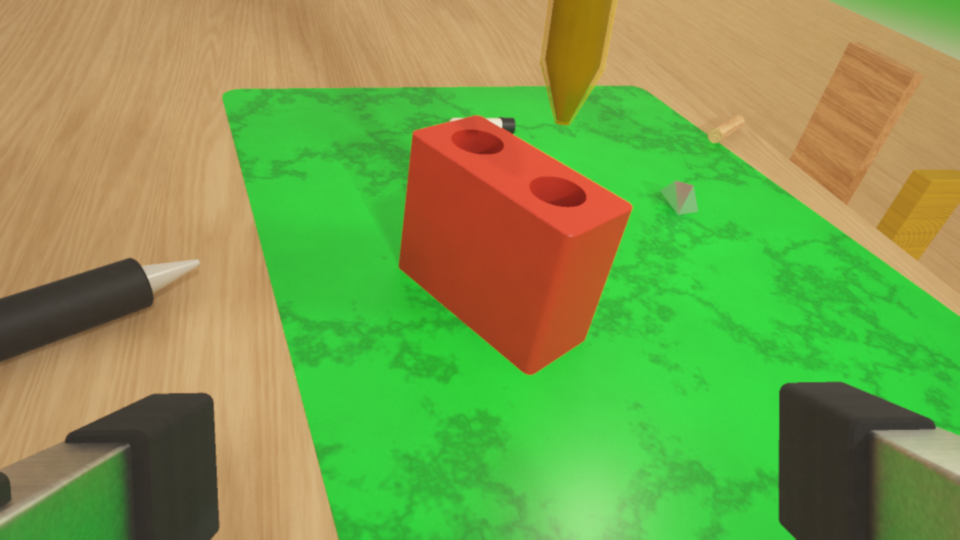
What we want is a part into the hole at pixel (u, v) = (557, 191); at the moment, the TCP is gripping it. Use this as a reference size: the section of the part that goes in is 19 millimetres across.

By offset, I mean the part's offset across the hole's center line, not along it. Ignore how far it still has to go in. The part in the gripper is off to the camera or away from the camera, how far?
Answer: To the camera, 15.5 mm.

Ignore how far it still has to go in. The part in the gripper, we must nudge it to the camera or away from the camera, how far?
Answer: Away from the camera, 15.5 mm.

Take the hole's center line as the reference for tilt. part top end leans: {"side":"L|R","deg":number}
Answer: {"side":"L","deg":5.3}

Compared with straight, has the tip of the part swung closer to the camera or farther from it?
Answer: closer

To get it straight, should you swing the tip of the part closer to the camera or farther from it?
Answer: farther

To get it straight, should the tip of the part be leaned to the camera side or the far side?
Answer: Lean it 9.2° to the far side.

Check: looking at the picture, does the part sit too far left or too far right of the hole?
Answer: Too far left

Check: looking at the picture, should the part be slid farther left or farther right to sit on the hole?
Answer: Farther right

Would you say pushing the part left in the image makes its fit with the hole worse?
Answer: Yes
